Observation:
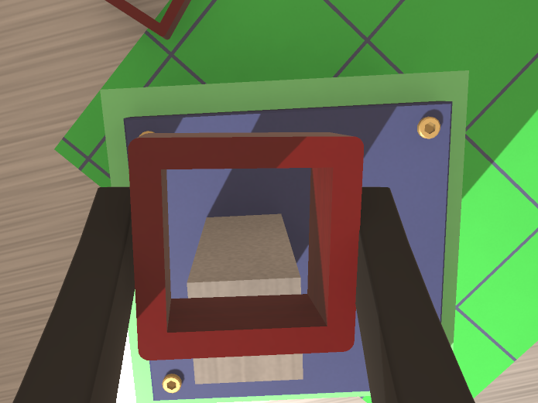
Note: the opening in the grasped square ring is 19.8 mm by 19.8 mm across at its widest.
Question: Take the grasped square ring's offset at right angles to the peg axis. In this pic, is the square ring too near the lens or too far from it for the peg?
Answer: Too near

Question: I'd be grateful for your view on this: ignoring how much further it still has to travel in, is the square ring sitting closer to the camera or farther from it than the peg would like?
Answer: closer

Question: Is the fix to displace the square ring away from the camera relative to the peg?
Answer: Yes

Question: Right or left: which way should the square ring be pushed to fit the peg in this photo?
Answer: It should be pushed to the right.

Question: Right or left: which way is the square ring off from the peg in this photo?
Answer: It's off to the left.

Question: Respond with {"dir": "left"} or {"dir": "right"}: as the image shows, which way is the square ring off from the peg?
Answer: {"dir": "left"}

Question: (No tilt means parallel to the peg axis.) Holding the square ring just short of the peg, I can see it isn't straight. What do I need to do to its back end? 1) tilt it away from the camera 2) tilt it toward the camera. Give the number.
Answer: 1

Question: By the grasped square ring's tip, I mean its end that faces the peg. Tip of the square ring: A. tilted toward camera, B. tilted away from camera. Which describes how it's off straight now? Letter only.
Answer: B

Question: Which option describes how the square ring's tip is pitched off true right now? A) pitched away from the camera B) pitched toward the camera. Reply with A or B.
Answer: A

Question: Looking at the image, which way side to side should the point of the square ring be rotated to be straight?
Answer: Right

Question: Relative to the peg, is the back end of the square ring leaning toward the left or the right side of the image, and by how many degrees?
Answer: Toward the right side, 5 degrees

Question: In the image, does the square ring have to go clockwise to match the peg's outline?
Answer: No.

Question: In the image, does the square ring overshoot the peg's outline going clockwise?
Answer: Yes.

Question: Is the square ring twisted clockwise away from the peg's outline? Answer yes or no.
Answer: Yes
